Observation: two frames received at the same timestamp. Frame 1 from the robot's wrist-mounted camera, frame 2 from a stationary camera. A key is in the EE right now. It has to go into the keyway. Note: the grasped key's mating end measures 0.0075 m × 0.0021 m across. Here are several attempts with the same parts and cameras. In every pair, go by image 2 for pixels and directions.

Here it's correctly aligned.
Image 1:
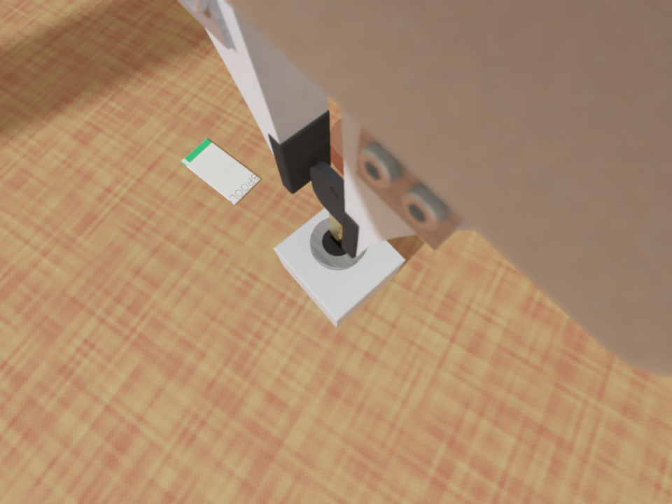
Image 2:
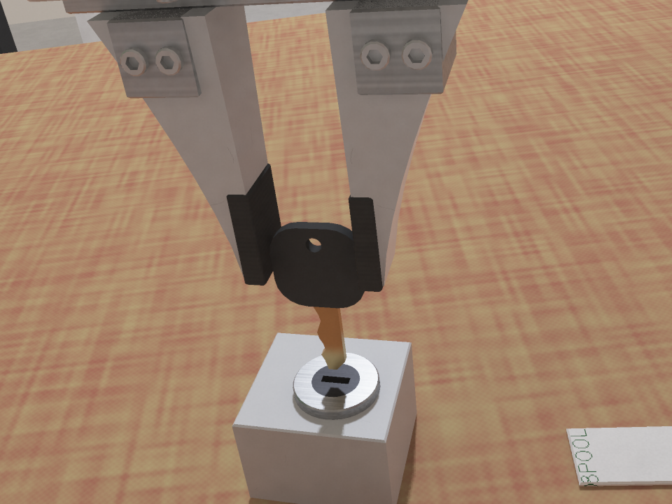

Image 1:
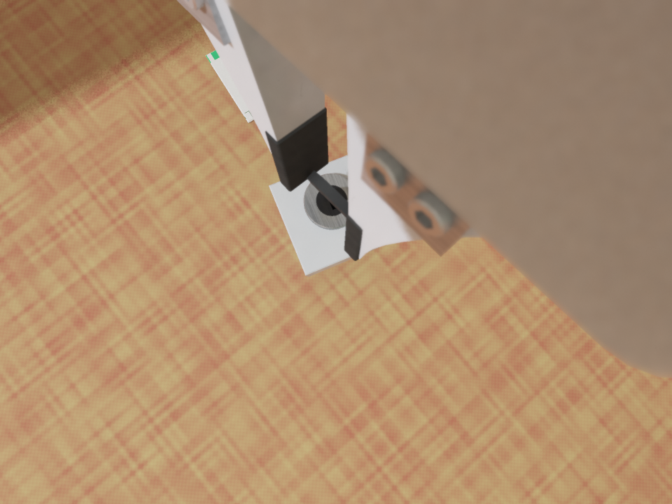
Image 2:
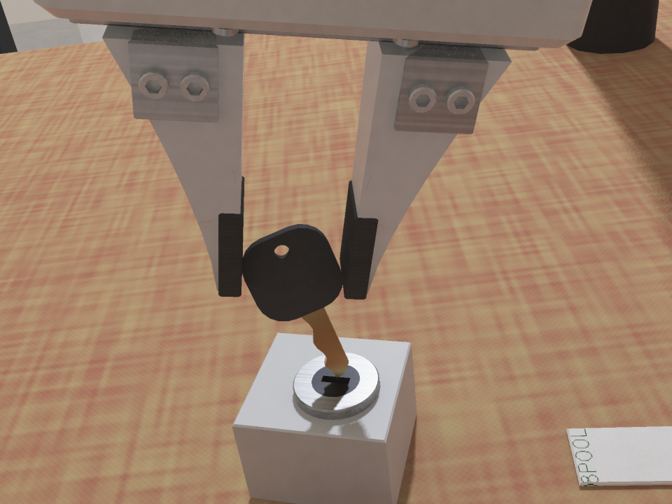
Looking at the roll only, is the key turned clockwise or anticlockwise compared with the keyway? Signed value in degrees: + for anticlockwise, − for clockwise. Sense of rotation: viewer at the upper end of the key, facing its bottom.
24
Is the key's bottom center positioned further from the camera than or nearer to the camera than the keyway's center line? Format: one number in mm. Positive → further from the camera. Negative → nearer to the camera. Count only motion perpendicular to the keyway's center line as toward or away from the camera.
0.4
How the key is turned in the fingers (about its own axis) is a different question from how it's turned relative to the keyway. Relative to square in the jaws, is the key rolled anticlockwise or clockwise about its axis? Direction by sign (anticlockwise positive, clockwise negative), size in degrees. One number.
2
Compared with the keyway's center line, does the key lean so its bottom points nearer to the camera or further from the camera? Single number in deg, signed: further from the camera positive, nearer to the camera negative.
-9
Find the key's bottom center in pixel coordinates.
(340, 374)
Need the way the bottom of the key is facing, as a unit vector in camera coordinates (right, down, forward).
[0.37, 0.85, 0.38]
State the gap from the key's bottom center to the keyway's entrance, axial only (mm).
1.5
